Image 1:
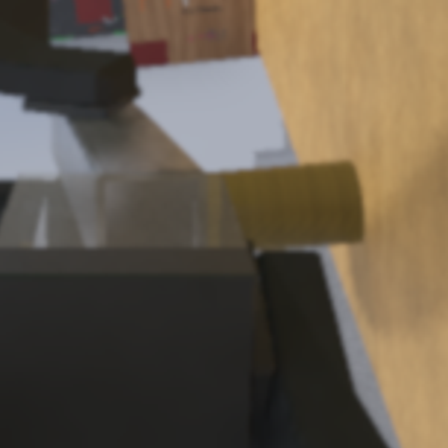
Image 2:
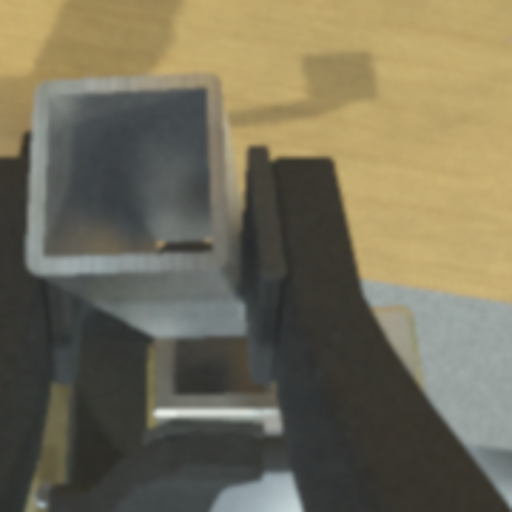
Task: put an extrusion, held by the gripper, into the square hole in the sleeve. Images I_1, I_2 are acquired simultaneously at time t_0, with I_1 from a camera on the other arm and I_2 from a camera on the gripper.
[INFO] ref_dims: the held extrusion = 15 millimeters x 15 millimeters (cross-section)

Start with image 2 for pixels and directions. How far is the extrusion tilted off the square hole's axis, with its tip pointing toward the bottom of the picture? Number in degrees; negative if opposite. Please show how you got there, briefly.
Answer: Tip at (199, 283)
50 mm back along its center line: (161, 224)
If it were straight, that would be at (193, 149)
The difference has a component of 71.8 px toward the bottom of the picture
At about 9.38 px/mm, that's 71.8 / 9.38 = 7.7 mm
Its tail end leans asin(7.7 / 50) = 9° that way, so its tip points toward the top of the picture
Answer: -9
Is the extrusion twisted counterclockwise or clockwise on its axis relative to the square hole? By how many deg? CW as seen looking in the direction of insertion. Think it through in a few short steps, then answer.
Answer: Across its tip, its midline runs from (150, 284) to (249, 281)
Matched to the square hole, that would run from (150, 284) to (249, 281)
So it's rolled about 0°
Answer: 0°
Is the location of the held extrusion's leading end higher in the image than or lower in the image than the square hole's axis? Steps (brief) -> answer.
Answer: Tip at (199, 283), square hole at (220, 342)
Gap along the axis ≈ 19.9 mm
Pushed straight in, it lands at (201, 315)
Its miss has a component of 26.4 px toward the top of the picture
Scale that way ≈ 6.2 px/mm
Offset = 26.4 / 6.2 = 4.3 mm
Answer: Higher
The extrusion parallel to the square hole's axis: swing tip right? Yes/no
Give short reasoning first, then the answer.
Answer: Tip at (199, 283)
50 mm back along its center line: (161, 224)
If it were straight, that would be at (193, 149)
The difference has a component of 31.9 px left
At about 9.84 px/mm, that's 31.9 / 9.84 = 3.2 mm
Its tail end leans asin(3.2 / 50) = 4° that way, so its tip points right
Answer: No
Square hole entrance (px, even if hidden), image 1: (120, 265)
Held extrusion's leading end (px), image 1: (152, 226)
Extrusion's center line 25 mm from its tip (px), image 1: (122, 179)
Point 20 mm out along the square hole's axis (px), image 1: (120, 204)
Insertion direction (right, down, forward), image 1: [0.00, 0.22, -0.98]
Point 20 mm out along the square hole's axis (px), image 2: (221, 311)
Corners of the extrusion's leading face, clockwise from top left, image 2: (150, 234), (247, 230), (252, 335), (150, 337)
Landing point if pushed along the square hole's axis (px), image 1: (158, 290)
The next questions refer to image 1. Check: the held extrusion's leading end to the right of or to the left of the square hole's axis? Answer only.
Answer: Right
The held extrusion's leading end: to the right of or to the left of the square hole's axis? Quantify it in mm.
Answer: 4.1 mm right
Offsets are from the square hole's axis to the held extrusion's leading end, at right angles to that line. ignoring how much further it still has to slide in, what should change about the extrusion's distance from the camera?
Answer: make it closer
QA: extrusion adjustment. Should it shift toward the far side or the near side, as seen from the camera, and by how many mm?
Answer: Near side, 3.2 mm
